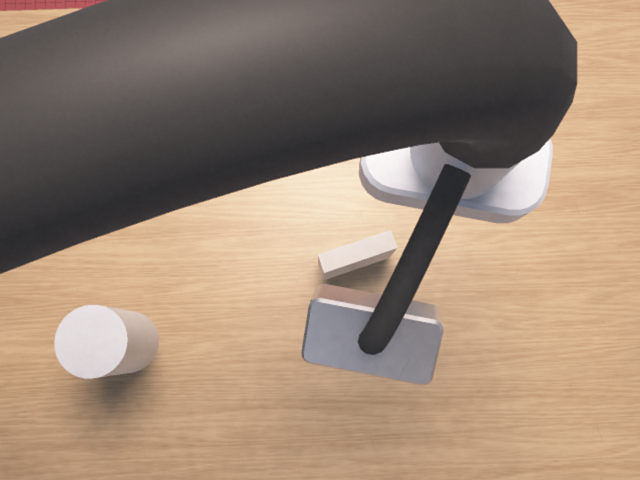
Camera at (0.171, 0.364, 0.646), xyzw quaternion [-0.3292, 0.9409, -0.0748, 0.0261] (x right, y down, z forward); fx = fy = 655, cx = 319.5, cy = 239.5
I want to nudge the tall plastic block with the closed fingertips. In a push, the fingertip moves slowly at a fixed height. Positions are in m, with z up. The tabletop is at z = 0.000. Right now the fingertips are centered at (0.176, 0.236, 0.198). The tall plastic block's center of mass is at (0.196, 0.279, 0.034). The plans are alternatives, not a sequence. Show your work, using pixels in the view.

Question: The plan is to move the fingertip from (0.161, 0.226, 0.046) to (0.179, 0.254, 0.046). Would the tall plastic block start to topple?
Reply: Center of mass: (355, 256)
Path: (420, 233) to (386, 245)
The push is 0.046 m up, and the edge of the base is 0.035 m past the center of mass.
Tipping takes table friction over about 0.8, and most tables have less.
Answer: No

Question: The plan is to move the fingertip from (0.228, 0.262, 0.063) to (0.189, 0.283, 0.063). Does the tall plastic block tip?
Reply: Center of mass: (355, 256)
Path: (340, 215) to (360, 260)
The push is 0.063 m up, and the edge of the base is 0.009 m past the center of mass.
Tipping takes table friction over about 0.1, and most tables have more.
Answer: Yes.
